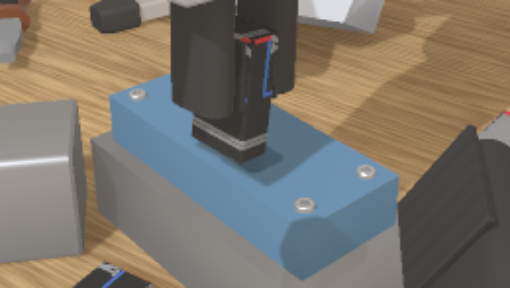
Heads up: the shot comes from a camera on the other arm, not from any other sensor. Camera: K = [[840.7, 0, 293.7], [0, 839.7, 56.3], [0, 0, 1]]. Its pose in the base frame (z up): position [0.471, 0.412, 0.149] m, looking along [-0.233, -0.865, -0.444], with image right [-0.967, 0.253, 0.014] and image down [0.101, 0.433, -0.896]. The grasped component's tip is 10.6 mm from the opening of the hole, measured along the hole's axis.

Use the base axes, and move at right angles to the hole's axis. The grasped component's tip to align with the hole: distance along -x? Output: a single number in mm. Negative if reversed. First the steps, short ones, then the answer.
Move right ≈ 4.0 mm, along [-0.98, 0.18, 0.00]
Move to the far side ≈ 14.7 mm, along [-0.18, -0.98, 0.00]
x: 4.0 × -0.98 + 14.7 × -0.18 = -6.6 mm
So: 6.6
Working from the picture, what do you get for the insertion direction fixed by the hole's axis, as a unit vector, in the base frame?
[0.00, 0.00, -1.00]
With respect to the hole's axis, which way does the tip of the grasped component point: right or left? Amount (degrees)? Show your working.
Tip at (227, 146)
20 mm back along its center line: (235, 63)
If it were straight, that would be at (225, 65)
The difference has a component of 10.0 px right
At about 4.76 px/mm, that's 10.0 / 4.76 = 2.1 mm
Its top leans asin(2.1 / 20) = 6° that way, so its tip points left
So: Left, 6 deg
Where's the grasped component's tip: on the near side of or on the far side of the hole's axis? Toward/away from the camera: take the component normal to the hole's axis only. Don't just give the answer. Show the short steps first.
Tip at (227, 146), hole at (245, 150)
Gap along the axis ≈ 10.6 mm
Pushed straight in, it lands at (228, 186)
Its miss has a component of 35.2 px to the near side
Scale that way ≈ 2.4 px/mm
Offset = 35.2 / 2.4 = 14.7 mm
So: Near side
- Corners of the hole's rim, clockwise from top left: (204, 142), (238, 127), (287, 158), (252, 175)
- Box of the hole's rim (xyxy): [204, 127, 287, 175]
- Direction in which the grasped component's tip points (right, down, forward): [-0.11, 0.92, 0.37]
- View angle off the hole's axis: 57 deg
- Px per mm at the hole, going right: 4.1
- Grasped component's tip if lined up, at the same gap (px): (244, 112)
